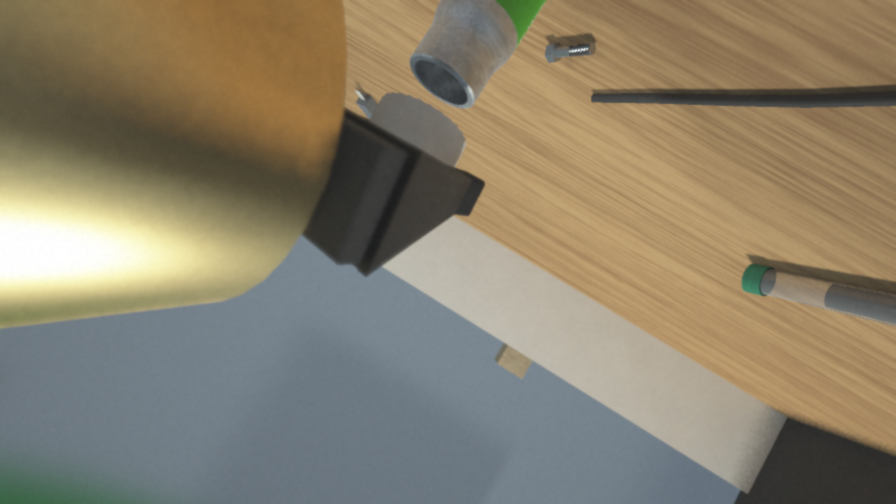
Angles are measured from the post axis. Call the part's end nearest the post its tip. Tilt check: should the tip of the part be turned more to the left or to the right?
right
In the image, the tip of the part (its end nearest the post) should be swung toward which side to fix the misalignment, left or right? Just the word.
right
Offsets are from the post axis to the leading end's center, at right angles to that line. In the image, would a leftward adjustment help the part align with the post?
Yes
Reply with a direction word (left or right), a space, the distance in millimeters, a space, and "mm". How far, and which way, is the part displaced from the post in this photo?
right 2 mm
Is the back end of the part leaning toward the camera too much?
Yes
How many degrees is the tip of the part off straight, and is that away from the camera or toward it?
3°, away from the camera
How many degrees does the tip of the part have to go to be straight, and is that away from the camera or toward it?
3°, toward the camera
